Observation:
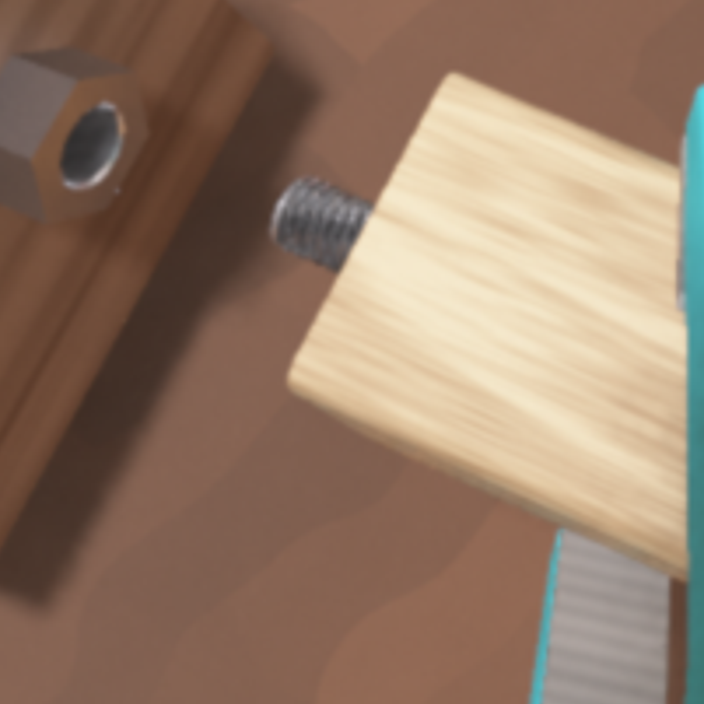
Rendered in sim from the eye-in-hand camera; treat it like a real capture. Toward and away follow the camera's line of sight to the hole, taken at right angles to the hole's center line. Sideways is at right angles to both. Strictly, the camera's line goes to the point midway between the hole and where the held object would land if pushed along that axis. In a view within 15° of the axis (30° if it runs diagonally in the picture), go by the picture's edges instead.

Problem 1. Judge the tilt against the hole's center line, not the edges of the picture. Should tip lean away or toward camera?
away

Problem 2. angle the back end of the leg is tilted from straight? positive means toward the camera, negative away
-4.6°

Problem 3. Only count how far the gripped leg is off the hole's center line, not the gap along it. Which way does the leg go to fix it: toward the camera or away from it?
Toward the camera, 3 mm.

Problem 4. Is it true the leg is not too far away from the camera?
No

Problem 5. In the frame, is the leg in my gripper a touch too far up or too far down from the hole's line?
up

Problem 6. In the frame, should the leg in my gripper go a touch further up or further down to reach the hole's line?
down

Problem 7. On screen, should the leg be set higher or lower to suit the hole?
lower

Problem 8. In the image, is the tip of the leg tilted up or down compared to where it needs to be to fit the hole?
up

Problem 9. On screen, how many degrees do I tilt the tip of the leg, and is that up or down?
1.9°, down
